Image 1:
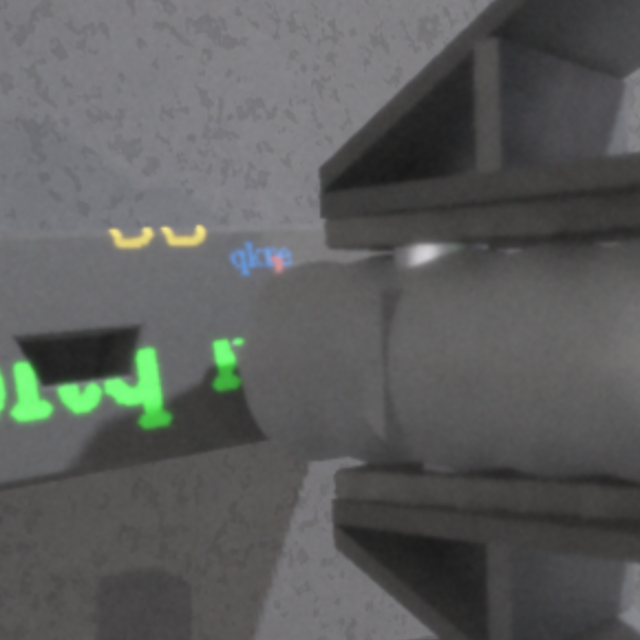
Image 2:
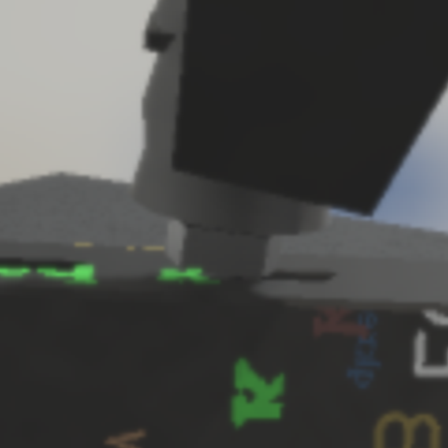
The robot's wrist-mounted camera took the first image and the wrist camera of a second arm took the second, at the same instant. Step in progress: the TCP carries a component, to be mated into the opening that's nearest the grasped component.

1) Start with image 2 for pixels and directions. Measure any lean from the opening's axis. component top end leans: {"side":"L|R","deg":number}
{"side":"R","deg":5}
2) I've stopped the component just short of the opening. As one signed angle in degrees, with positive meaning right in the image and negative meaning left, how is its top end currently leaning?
5°
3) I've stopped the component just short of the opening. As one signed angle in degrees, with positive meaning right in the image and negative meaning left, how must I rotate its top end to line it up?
-5°
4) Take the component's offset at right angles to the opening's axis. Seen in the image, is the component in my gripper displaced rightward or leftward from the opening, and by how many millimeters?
Leftward, 4.4 mm
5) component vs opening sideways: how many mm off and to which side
4.4 mm, left
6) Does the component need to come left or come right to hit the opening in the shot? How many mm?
Right, 4.4 mm
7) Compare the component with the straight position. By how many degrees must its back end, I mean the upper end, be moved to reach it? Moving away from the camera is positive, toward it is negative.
+5°
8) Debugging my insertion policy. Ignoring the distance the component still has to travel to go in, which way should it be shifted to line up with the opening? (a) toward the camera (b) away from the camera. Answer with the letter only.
b
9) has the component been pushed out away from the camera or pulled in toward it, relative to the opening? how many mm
pulled in toward the camera, 2.2 mm
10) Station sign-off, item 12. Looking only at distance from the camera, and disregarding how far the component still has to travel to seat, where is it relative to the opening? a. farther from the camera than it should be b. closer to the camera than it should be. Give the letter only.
b
